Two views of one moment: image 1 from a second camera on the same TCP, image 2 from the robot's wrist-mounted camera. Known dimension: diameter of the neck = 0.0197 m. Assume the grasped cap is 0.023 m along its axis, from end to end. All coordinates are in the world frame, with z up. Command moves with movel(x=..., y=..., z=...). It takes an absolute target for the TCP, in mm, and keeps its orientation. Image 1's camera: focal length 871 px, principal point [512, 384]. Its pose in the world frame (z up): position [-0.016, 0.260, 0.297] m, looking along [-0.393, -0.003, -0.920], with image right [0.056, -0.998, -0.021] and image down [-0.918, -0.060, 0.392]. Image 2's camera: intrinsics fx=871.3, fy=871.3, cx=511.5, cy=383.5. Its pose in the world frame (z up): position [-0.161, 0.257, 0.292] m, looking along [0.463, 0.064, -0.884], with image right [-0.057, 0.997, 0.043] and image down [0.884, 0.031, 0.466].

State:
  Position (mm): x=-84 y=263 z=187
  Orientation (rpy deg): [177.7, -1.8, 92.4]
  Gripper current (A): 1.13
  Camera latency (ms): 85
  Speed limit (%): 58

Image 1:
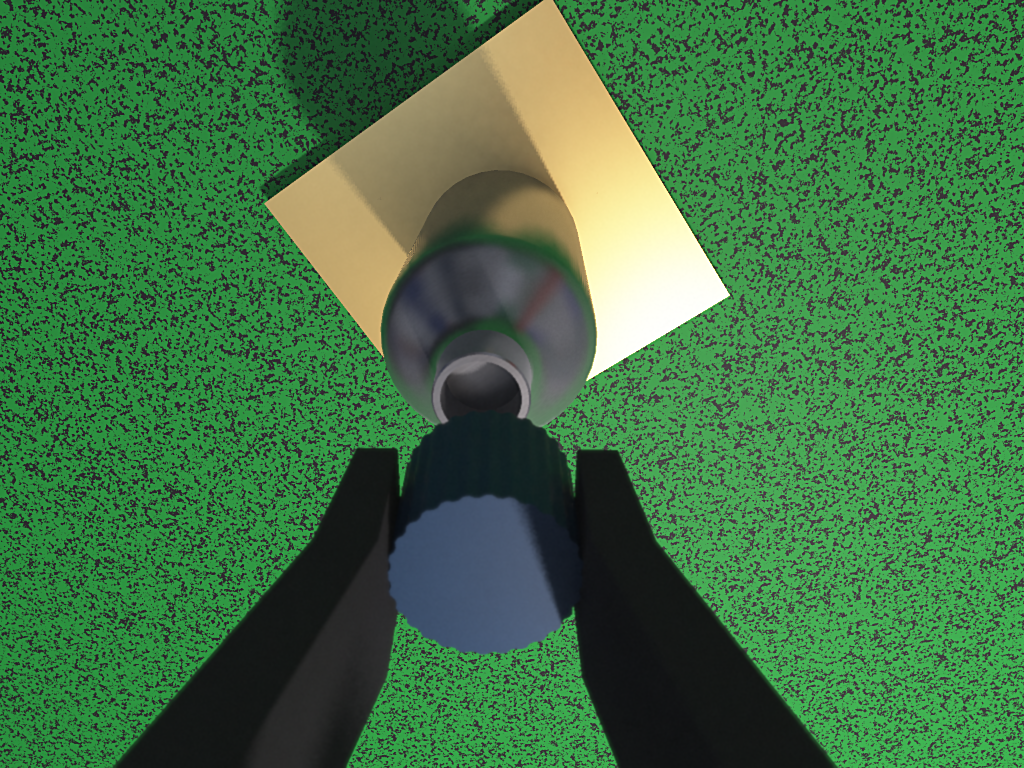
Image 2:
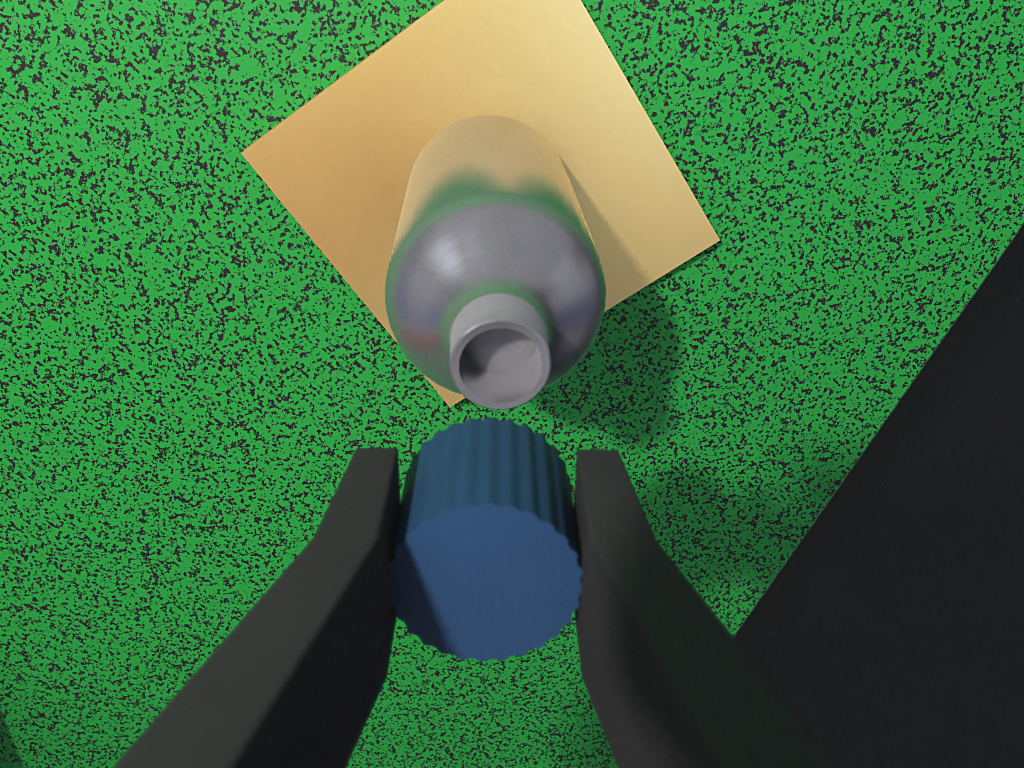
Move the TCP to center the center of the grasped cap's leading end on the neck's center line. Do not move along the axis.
movel(x=-87, y=266, z=187)
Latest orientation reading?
[177.7, -1.8, 92.4]
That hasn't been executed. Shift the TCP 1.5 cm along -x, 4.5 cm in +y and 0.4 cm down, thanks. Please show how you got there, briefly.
Now at x=-84 y=263 z=187
Move by x=-15 y=45 z=-4
x: -84 - 15 = -99
y: 263 + 45 = 308
z: 187 - 4 = 183
Answer: movel(x=-99, y=308, z=183)
